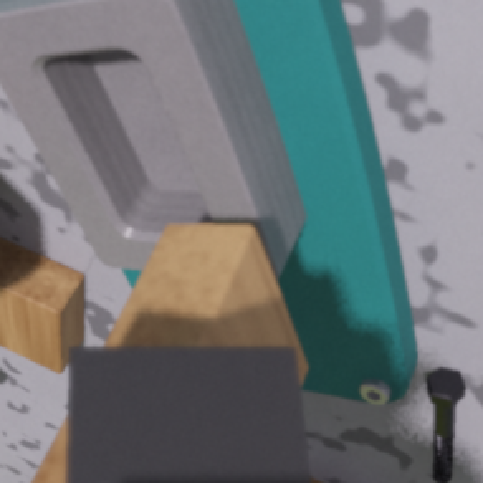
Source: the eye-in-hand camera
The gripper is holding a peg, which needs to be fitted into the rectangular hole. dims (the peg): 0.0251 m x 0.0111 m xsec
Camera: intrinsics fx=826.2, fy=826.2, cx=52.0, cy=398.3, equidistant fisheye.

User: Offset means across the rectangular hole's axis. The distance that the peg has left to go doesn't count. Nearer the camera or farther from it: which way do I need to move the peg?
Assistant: Nearer the camera.
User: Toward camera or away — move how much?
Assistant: 1.9 mm toward the camera.
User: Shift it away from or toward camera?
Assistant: Toward
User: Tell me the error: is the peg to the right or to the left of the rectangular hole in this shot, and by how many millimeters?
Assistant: To the right, 20.9 millimeters
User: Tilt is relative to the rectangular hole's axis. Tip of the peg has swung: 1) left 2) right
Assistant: 1
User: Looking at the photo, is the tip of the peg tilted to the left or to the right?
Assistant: To the left.
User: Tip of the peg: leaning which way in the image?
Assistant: Left
